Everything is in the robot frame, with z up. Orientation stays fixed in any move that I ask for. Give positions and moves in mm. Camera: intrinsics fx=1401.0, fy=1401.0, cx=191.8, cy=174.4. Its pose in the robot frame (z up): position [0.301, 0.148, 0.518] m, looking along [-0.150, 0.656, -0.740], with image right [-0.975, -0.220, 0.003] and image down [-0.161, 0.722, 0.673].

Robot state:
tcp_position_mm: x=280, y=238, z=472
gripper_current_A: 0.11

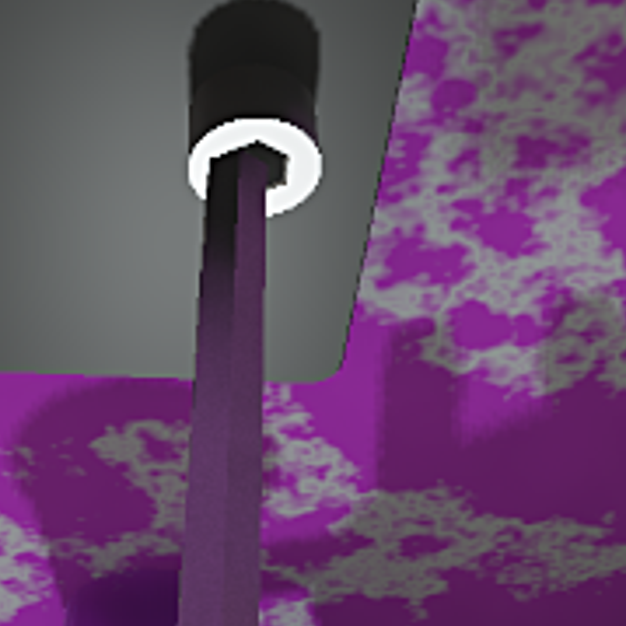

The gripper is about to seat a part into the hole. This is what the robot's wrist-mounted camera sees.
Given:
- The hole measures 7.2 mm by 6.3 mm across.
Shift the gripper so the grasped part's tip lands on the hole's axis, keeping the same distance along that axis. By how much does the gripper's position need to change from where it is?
x=-3, y=4, z=0
